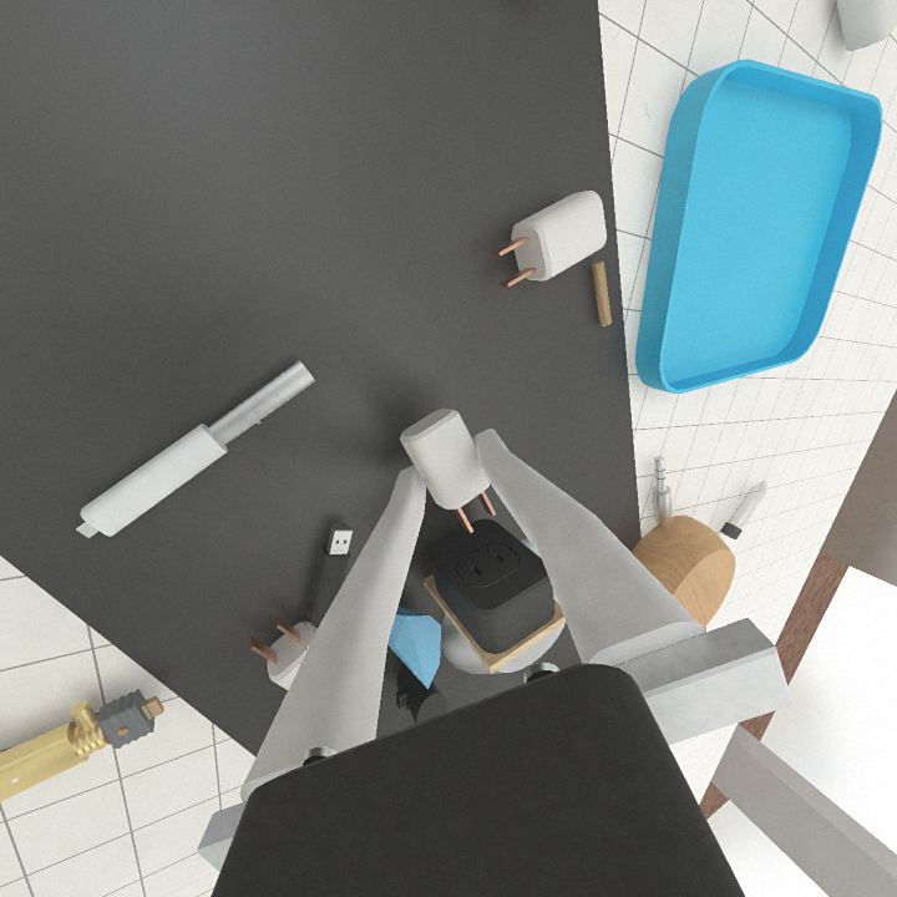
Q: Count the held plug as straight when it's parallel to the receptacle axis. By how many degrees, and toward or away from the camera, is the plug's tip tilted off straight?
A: 9 degrees, toward the camera.

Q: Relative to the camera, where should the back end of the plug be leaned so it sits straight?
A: Toward the camera

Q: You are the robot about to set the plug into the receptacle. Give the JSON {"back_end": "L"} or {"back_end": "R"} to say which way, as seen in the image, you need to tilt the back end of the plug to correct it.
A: {"back_end": "R"}

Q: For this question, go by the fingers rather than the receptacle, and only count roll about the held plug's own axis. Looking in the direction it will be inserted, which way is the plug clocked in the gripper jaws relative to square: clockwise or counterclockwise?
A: Counterclockwise

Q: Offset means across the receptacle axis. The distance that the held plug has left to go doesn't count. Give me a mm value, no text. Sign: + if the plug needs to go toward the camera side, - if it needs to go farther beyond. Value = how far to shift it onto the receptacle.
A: 2.7

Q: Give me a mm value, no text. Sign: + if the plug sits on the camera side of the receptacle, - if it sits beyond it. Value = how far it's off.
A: -2.7

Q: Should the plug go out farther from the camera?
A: No
